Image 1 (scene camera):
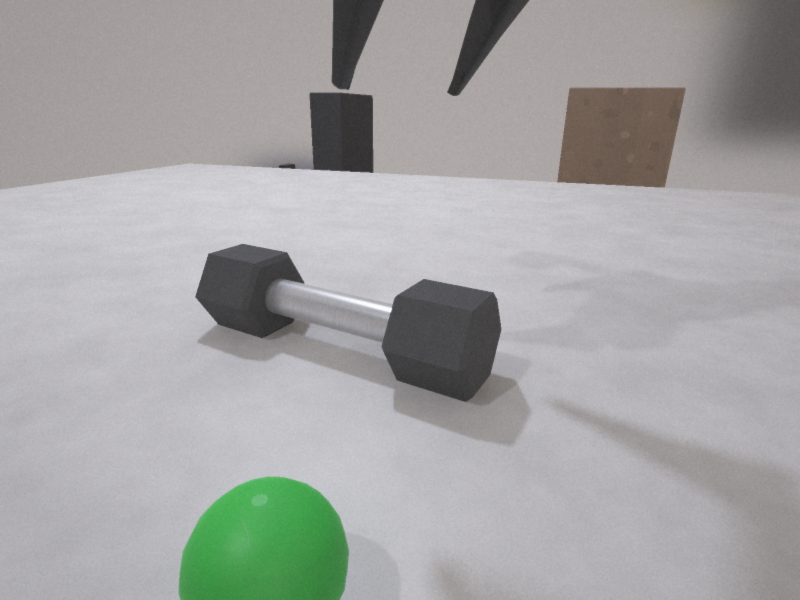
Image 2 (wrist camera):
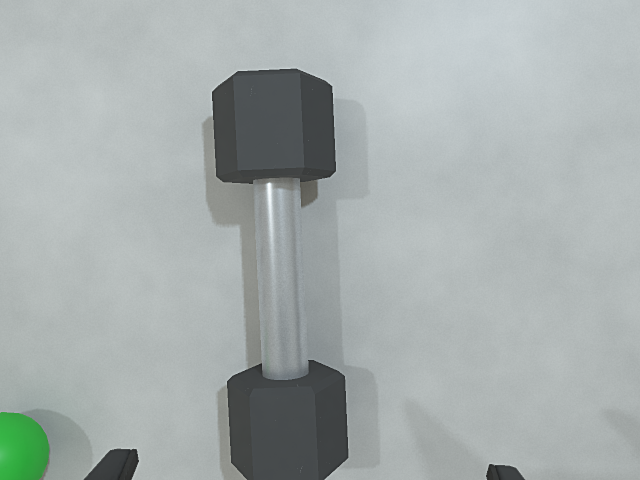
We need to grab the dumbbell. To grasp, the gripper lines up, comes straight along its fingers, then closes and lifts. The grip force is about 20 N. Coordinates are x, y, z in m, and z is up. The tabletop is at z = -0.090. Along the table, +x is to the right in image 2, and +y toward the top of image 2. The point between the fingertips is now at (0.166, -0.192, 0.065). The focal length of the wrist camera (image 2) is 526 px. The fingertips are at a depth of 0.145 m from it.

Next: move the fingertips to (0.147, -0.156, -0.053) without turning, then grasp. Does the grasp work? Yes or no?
No

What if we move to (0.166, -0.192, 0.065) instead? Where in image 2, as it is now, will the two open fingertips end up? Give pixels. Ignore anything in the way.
(139, 454) and (488, 469)

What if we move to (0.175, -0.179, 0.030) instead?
(201, 373) and (484, 385)

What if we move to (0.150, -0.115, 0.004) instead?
(149, 189) and (399, 199)

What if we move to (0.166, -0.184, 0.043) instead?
(164, 400) and (468, 413)
